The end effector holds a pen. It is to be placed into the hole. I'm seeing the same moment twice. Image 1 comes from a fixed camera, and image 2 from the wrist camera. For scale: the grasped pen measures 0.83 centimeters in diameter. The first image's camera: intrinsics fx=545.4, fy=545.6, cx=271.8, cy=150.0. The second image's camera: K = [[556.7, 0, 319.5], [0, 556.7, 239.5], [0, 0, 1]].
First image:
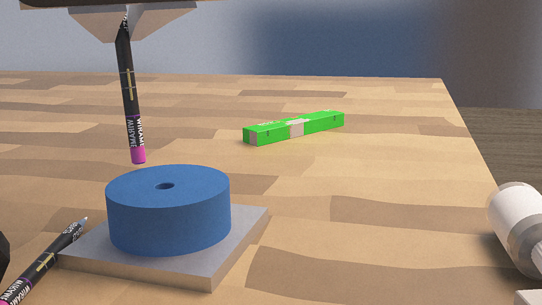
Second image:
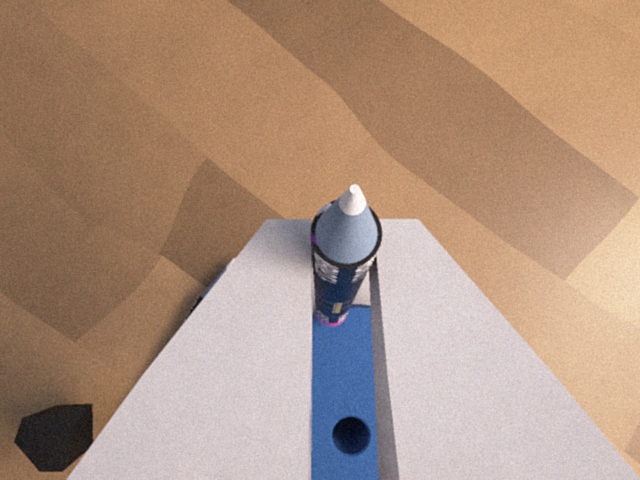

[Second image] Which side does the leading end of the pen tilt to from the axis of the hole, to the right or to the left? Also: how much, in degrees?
right, 1°

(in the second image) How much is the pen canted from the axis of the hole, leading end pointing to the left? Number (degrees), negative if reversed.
-1

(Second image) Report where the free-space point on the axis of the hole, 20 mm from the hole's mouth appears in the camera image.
(356, 459)

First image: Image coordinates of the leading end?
(139, 163)

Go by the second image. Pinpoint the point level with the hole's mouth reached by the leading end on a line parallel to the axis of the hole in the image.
(330, 310)

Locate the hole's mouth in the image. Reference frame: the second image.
(350, 436)

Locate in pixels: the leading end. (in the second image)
(331, 311)

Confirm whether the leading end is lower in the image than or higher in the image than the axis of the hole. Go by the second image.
higher

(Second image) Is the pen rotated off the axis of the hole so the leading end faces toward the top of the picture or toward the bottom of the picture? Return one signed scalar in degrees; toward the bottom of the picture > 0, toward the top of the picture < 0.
+9

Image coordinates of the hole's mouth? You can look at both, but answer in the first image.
(164, 185)

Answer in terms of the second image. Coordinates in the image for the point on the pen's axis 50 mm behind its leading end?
(336, 282)

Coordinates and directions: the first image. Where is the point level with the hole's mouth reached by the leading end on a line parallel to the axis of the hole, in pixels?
(139, 168)

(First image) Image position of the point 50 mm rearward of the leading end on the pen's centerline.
(127, 76)

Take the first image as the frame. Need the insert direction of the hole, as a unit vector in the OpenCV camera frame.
[0.02, 0.96, 0.30]

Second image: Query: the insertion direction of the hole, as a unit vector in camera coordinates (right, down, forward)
[-0.02, 0.07, 1.00]

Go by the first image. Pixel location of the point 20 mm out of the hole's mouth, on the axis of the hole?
(161, 149)

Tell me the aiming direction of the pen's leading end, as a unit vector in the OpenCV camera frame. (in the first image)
[0.10, 0.98, 0.17]

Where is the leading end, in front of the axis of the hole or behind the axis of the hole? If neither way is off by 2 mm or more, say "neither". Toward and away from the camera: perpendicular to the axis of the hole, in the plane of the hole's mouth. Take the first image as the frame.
behind

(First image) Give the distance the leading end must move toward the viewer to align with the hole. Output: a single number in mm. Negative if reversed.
+31.9
